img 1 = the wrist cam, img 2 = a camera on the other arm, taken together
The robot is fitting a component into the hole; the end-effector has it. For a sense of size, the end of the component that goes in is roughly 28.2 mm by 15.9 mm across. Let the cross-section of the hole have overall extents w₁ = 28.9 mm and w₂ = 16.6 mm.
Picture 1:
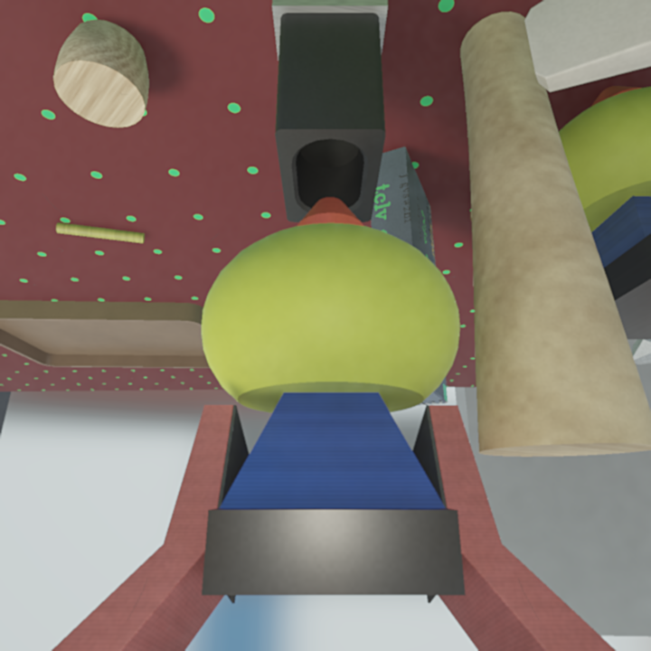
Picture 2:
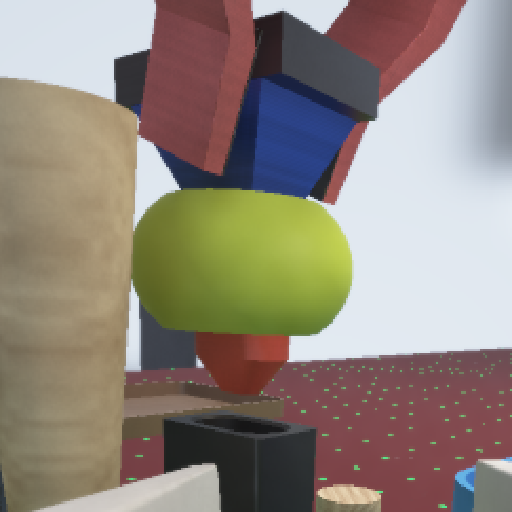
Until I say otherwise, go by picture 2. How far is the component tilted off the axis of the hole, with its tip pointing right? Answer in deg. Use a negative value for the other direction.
0
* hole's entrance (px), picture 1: (329, 182)
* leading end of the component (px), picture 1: (329, 211)
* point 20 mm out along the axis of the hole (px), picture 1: (329, 252)
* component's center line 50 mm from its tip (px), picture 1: (330, 415)
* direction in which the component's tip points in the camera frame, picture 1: [0.00, -0.94, 0.34]
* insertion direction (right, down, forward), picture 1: [0.00, -0.94, 0.34]
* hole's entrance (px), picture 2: (239, 423)
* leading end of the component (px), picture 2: (240, 391)
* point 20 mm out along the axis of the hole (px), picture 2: (241, 348)
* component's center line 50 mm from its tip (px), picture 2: (243, 191)
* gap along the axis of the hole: 9 mm
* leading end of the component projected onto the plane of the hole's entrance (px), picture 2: (239, 423)
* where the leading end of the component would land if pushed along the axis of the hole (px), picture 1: (329, 182)
